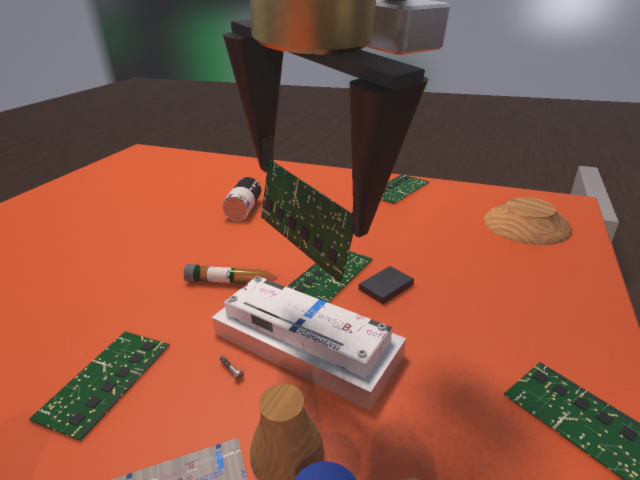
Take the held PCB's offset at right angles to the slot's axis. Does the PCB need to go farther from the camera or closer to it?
Closer to the camera, by 5.6 mm.

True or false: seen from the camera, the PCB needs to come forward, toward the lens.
True

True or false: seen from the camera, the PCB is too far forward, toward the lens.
False

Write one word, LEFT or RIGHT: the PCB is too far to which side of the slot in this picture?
RIGHT

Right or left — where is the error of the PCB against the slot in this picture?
Right

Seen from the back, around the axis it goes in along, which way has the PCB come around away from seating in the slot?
Clockwise

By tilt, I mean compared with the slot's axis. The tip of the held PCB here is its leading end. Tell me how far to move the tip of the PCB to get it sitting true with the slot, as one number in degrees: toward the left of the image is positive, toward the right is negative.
-12.2°

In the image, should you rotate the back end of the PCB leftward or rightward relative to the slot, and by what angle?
Leftward, 12.2°

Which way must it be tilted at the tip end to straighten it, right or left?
right
